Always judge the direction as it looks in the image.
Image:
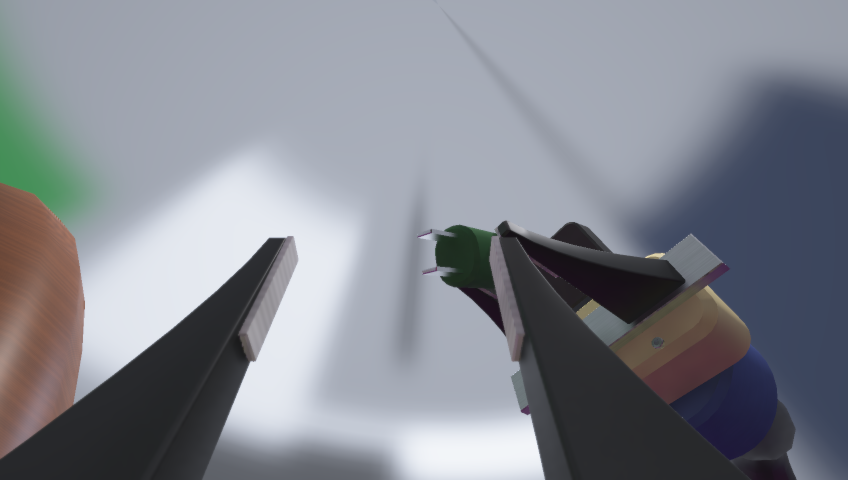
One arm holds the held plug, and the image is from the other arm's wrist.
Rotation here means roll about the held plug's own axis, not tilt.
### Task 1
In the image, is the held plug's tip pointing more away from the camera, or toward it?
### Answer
toward
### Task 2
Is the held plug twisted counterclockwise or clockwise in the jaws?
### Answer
clockwise
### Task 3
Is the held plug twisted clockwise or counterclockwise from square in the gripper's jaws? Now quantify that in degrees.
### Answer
29.1° clockwise
